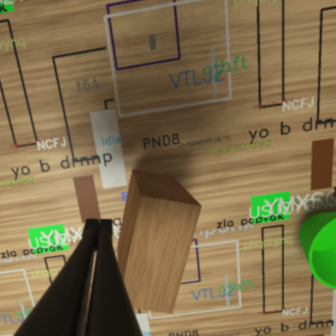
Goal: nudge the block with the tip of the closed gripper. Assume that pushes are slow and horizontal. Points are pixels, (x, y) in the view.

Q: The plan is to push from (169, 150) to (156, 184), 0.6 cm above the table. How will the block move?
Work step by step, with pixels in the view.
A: In the view, it goes mostly down.
The center of mass is at (149, 231). Projected to the push's height, it's at (144, 214).
The push's line passes through the center of mass.
Pushing down, through the center of mass, slides it with almost no turn.
Answer: It slides along with almost no turn.
